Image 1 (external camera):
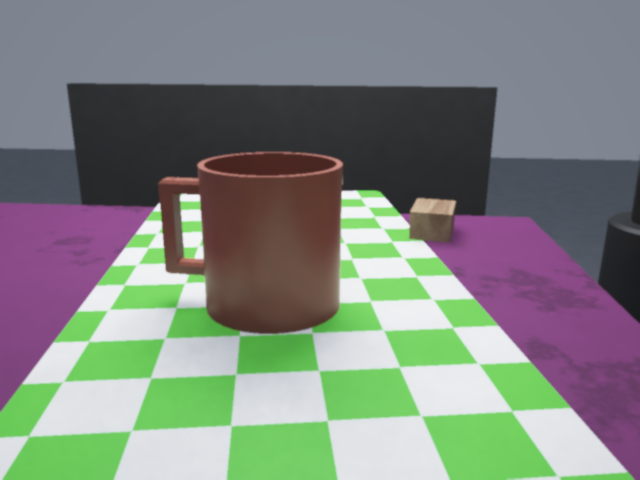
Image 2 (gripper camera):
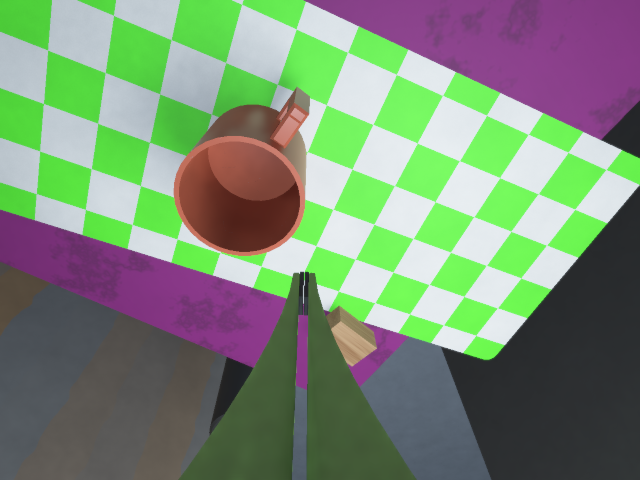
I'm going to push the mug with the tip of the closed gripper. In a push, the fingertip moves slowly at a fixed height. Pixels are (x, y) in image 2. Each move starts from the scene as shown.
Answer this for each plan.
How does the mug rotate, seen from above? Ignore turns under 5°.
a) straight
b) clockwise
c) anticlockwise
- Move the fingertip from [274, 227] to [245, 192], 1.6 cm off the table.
b
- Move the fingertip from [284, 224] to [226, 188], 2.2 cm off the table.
b
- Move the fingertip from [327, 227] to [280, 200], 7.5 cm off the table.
a
